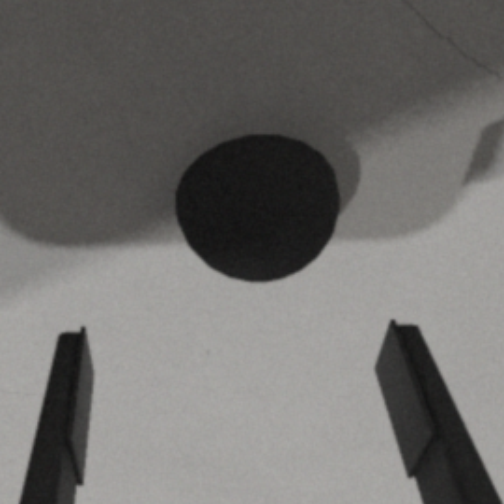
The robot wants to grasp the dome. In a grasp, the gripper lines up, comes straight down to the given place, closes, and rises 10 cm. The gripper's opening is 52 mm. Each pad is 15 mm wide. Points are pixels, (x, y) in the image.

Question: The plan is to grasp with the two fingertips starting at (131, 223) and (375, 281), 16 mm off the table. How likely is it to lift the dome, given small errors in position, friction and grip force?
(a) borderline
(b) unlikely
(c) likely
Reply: b
